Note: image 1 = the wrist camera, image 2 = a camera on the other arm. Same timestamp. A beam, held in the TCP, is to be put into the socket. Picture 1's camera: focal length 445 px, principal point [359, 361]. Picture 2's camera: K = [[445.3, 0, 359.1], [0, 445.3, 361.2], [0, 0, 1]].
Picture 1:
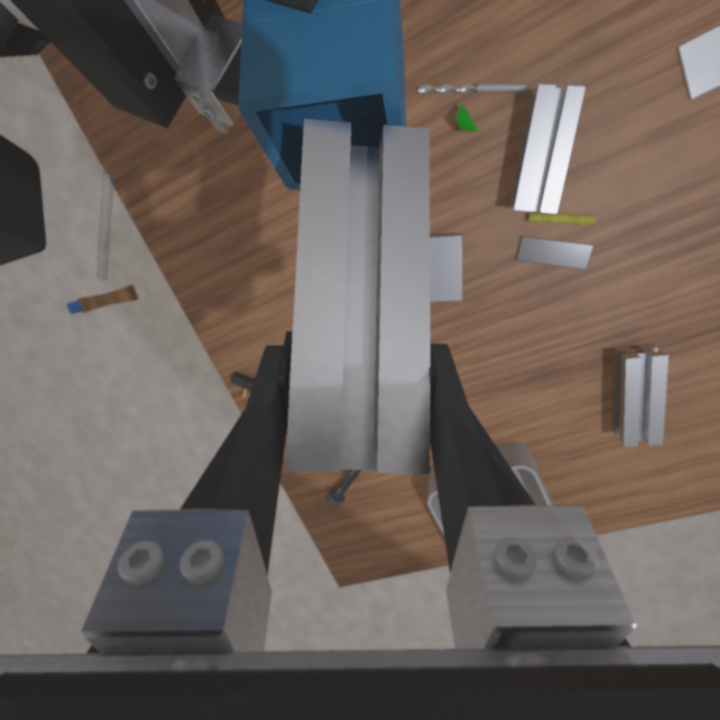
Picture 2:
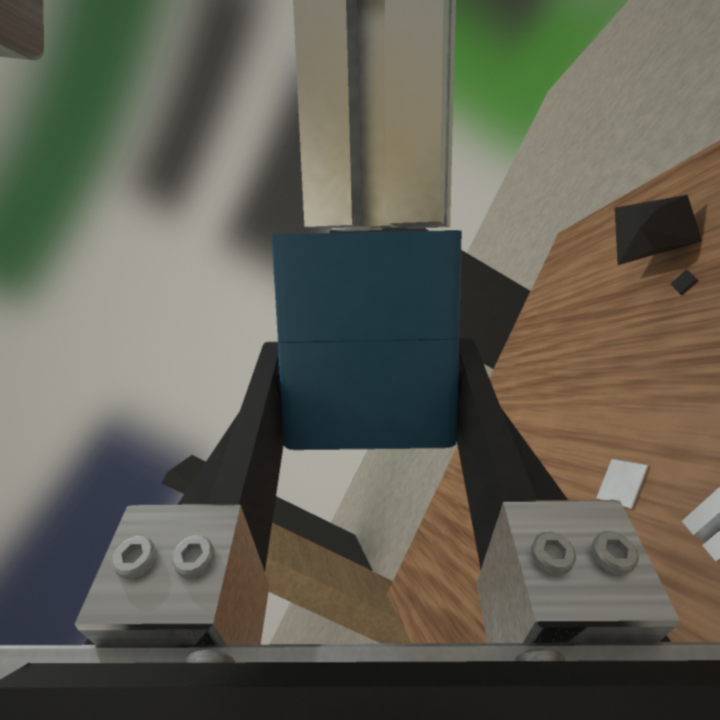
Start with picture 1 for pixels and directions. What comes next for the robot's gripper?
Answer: Tilt the beam's rear end 2.1° right, pivoting on its leading end. Roll it 14.5° counterclockwise, as seen from its rear end. Move the beam 0.0080 m left and 0.0029 m to the near side. Then slide it straight in.

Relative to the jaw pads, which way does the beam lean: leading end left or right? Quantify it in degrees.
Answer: Right, 2.1°

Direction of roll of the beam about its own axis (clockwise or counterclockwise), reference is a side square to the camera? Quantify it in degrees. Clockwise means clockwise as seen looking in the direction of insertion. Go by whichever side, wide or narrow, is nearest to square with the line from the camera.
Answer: Clockwise, 3.8°

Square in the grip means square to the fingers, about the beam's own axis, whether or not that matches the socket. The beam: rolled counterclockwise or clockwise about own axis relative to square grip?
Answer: Clockwise
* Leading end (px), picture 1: [362, 162]
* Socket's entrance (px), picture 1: [332, 144]
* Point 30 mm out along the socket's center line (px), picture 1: [332, 251]
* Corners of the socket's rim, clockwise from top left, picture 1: [255, 111], [382, 93], [395, 172], [295, 183]
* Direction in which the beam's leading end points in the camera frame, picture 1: [0.03, -0.98, 0.17]
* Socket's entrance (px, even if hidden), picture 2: [366, 238]
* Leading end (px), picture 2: [384, 227]
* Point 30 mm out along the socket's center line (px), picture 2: [363, 96]
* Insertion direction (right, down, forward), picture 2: [0.02, 0.98, 0.21]
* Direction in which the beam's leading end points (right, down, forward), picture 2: [0.02, 0.97, 0.24]
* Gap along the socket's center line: 0.0030 m
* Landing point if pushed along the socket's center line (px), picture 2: [384, 239]
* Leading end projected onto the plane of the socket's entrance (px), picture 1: [362, 152]
